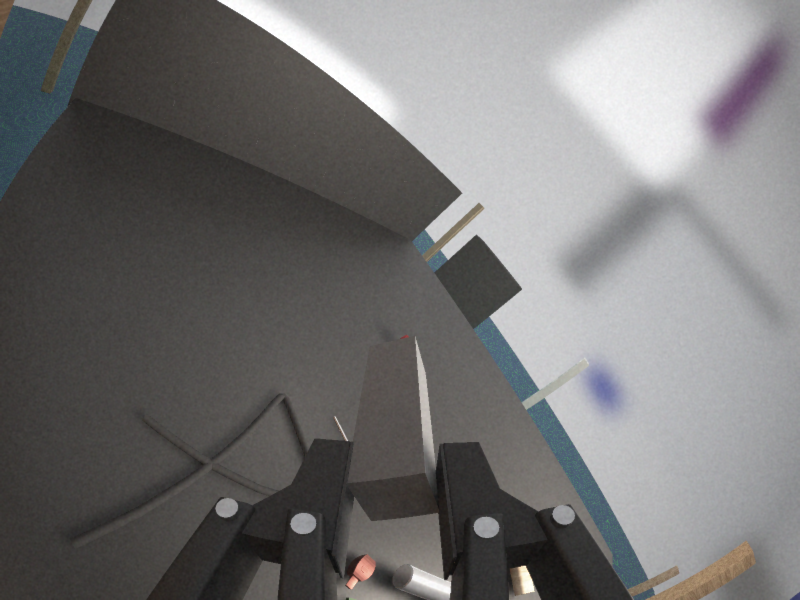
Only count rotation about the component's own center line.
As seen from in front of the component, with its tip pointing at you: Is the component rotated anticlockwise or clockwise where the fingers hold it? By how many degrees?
clockwise, 16 degrees
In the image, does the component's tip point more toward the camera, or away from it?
away
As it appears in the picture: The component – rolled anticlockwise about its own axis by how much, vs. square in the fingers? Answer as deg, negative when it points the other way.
16
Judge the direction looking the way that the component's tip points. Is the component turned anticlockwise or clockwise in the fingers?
anticlockwise
